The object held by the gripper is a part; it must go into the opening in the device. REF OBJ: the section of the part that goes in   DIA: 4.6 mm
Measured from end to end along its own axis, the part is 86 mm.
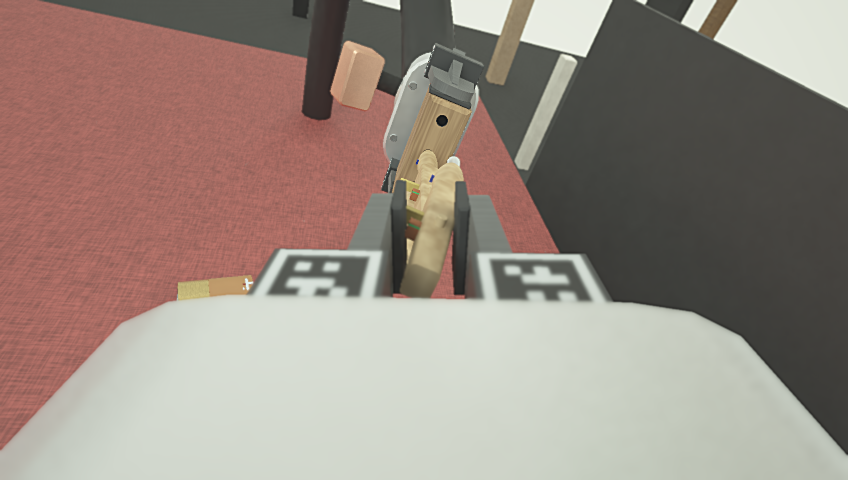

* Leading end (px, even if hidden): (453, 162)
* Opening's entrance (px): (442, 120)
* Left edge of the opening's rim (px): (436, 120)
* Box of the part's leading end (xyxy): [448, 157, 458, 167]
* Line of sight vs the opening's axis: 13 degrees
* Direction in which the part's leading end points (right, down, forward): [0.13, -0.41, 0.90]
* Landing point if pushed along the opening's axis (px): (448, 120)

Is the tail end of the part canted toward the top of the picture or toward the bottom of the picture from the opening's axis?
Up

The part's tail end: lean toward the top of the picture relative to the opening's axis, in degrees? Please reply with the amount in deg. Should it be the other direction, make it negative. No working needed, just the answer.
4

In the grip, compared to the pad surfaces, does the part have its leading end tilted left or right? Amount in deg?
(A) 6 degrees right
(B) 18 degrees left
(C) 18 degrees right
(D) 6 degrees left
A

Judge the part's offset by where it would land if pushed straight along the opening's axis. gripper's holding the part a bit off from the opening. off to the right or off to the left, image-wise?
to the right

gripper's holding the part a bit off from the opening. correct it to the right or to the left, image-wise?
to the left

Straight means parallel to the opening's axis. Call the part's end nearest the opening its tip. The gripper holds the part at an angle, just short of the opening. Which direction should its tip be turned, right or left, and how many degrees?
Left, 6 degrees

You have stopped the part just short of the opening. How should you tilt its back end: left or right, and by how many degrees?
Right, 6°
